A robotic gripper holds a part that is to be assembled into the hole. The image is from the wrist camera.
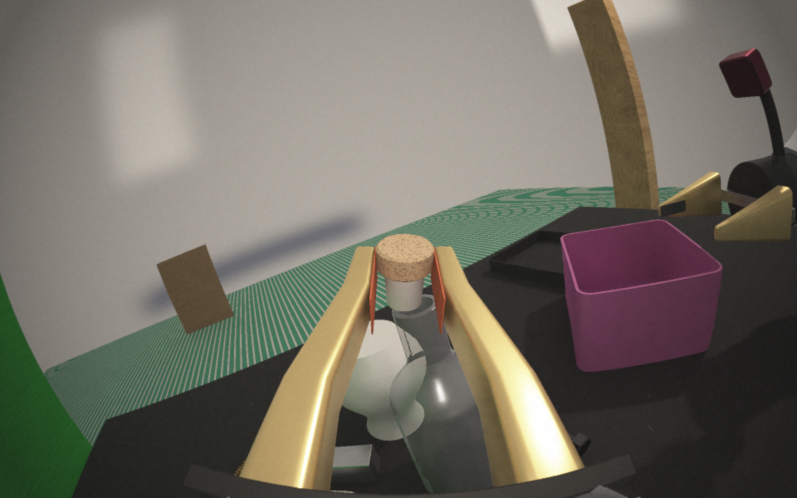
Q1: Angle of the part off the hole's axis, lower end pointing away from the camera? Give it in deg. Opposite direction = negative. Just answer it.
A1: 15
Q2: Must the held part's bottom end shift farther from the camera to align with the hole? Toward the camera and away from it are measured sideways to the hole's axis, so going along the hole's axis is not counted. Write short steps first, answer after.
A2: Lower end at x=403, y=300, hole at x=415, y=305
Gap along the axis ≈ 6.7 mm
Pushed straight in, it lands at x=407, y=312
Its miss has a component of 4.8 px closer to the camera
Scale that way ≈ 0.9 px/mm
Offset = 4.8 / 0.9 = 5.3 mm
Answer: yes
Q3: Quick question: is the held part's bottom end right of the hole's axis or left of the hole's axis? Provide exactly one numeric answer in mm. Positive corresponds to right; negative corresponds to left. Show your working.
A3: Lower end at x=403, y=300, hole at x=415, y=305
Gap along the axis ≈ 6.7 mm
Pushed straight in, it lands at x=407, y=312
Its miss has a component of 9.1 px left
Scale that way ≈ 2.1 px/mm
Offset = 9.1 / 2.1 = 4.3 mm
Answer: -4.3
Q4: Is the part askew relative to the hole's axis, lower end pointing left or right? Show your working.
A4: Lower end at x=403, y=300
20 mm back along its center line: x=404, y=263
If it were straight, that would be at x=392, y=260
The difference has a component of 11.2 px right
At about 2.3 px/mm, that's 11.2 / 2.3 = 4.9 mm
Its top leans asin(4.9 / 20) = 14° that way, so its lower end points left
Answer: left
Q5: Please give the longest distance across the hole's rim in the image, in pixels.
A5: 37 px
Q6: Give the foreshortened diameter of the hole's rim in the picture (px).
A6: 16 px
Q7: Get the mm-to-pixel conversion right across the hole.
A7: 2.1
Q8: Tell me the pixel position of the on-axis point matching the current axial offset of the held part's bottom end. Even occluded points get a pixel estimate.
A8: x=411, y=293
